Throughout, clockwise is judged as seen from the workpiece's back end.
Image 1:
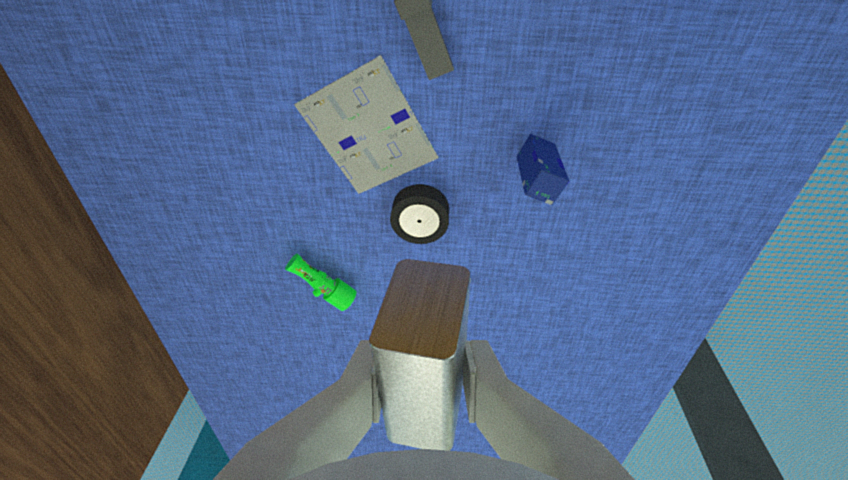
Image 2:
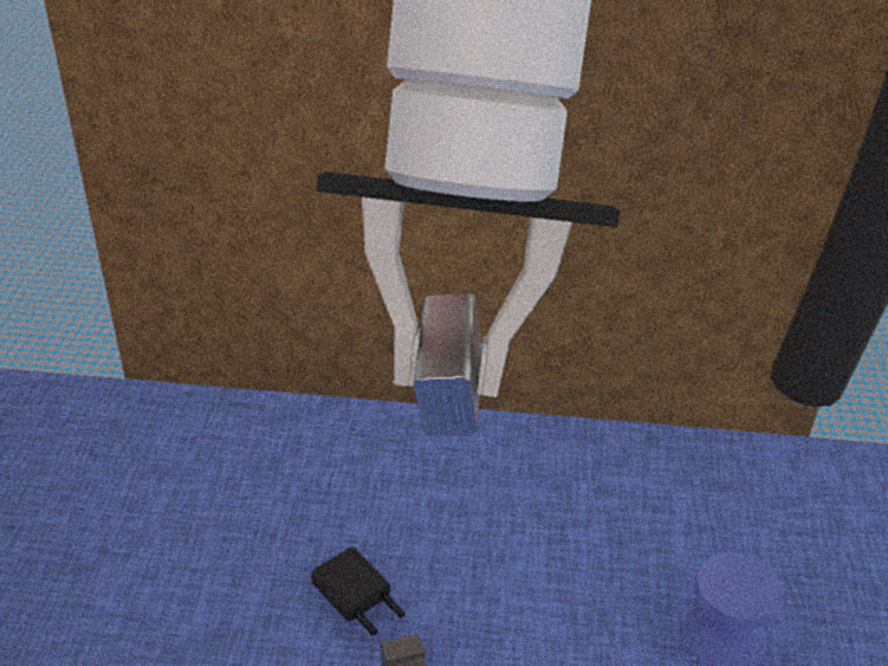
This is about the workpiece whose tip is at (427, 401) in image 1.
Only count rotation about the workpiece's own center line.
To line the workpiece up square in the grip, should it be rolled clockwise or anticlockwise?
anticlockwise
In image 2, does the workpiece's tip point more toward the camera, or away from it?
toward
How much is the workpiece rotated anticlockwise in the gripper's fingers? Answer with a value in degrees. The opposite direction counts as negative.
-12.0
